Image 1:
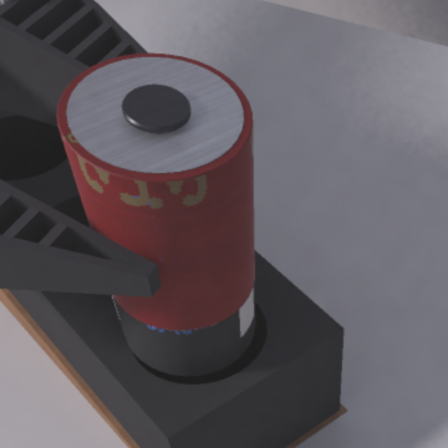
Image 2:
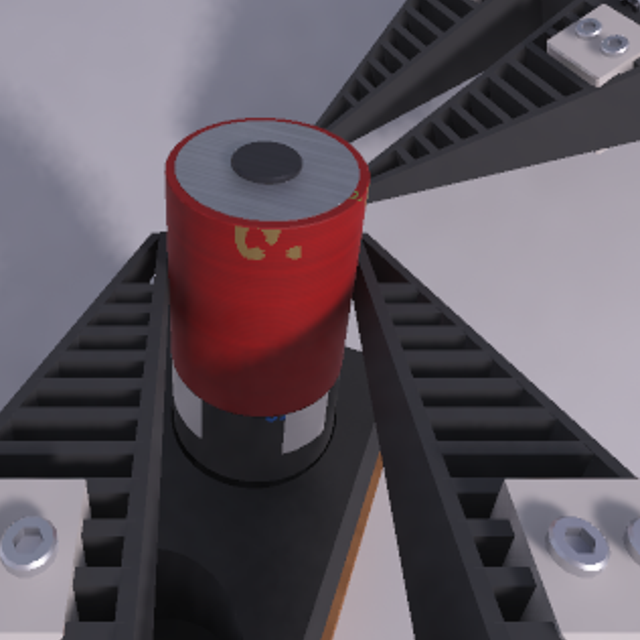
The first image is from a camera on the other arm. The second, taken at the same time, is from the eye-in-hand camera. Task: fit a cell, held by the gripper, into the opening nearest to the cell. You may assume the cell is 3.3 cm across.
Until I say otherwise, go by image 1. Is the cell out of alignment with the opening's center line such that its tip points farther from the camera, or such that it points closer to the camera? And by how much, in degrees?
7.5 deg farther

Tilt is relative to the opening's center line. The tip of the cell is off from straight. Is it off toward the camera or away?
away

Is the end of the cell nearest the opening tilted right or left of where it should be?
left

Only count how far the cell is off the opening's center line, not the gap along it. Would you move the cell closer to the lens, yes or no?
Yes

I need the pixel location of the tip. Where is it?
x=190, y=322

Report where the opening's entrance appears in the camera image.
x=199, y=331

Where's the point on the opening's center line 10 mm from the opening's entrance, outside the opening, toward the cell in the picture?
x=193, y=303

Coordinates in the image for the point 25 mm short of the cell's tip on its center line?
x=179, y=254

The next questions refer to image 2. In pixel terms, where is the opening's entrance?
x=253, y=409

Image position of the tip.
x=253, y=412

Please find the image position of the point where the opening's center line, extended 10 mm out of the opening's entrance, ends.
x=251, y=382

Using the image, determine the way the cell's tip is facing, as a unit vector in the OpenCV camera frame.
[0.00, 0.82, 0.57]

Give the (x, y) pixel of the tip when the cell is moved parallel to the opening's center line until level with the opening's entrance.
x=253, y=418

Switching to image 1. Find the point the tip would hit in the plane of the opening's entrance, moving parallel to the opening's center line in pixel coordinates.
x=192, y=328

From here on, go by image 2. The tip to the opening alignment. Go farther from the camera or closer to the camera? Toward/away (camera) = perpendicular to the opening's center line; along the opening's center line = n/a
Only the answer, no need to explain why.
Farther

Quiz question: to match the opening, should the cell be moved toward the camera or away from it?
Away from it
